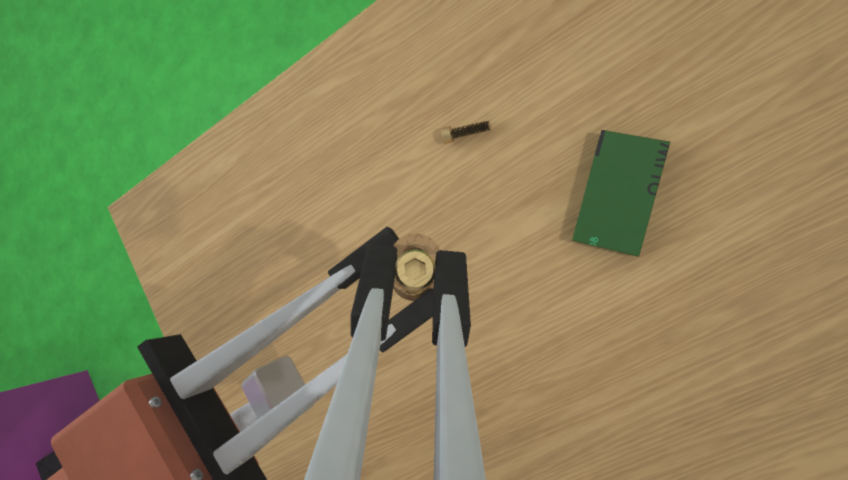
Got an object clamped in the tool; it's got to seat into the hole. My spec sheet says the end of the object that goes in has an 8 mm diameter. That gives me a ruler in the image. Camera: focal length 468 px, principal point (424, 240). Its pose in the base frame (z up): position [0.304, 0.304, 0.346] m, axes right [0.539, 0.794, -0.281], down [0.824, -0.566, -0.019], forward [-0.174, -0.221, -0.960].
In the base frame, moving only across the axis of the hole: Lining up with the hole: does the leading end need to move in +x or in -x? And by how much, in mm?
-x, 8.2 mm
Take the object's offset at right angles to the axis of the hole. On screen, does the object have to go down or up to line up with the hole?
Up
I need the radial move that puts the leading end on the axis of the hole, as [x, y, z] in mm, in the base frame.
[-8.2, 5.6, -2.2]
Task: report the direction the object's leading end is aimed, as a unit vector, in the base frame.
[0.00, -0.37, -0.93]
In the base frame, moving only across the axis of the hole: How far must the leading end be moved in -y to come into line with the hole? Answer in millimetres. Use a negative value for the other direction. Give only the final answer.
-5.6
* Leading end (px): (413, 285)
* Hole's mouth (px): (415, 258)
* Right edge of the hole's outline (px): (427, 258)
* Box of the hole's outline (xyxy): [403, 246, 427, 270]
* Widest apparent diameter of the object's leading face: 20 px
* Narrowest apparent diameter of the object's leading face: 20 px
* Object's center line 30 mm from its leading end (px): (414, 272)
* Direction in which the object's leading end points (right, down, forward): [-0.03, 0.23, 0.97]
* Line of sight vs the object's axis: 8 deg
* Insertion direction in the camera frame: [-0.03, 0.23, 0.97]
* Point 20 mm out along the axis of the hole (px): (416, 247)
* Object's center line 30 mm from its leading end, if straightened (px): (414, 272)
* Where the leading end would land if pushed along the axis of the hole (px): (413, 285)
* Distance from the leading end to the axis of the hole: 10.2 mm
